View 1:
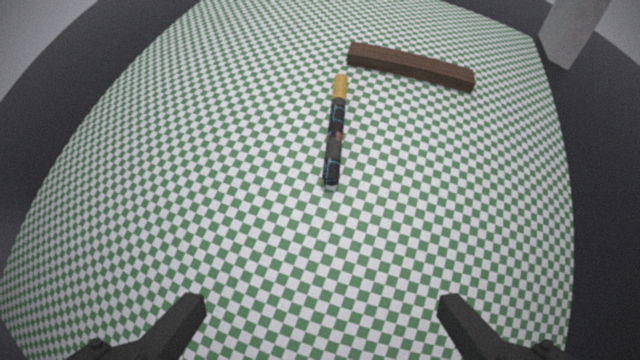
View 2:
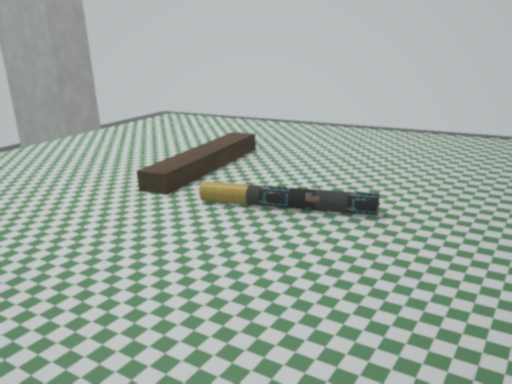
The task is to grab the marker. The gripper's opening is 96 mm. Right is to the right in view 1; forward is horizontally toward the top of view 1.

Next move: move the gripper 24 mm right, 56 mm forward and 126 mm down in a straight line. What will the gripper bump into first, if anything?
The table
